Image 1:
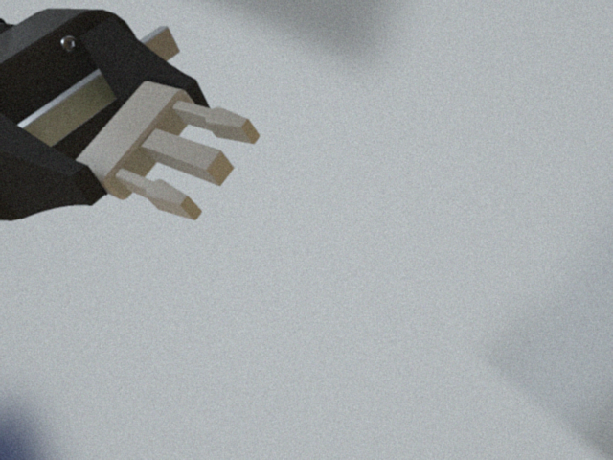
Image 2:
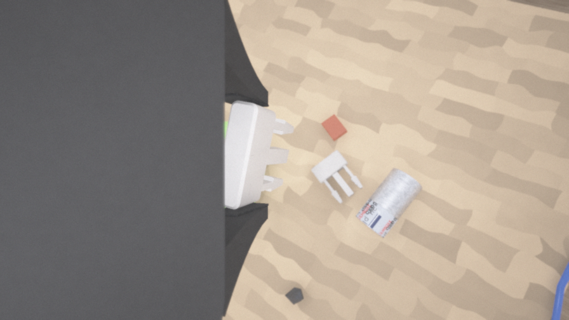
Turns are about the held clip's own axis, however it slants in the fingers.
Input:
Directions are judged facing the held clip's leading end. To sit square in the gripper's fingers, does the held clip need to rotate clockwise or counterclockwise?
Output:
Clockwise
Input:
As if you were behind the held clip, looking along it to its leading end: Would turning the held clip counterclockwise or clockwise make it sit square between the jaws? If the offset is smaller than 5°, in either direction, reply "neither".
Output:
Counterclockwise
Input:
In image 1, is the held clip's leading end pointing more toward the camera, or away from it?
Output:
Toward
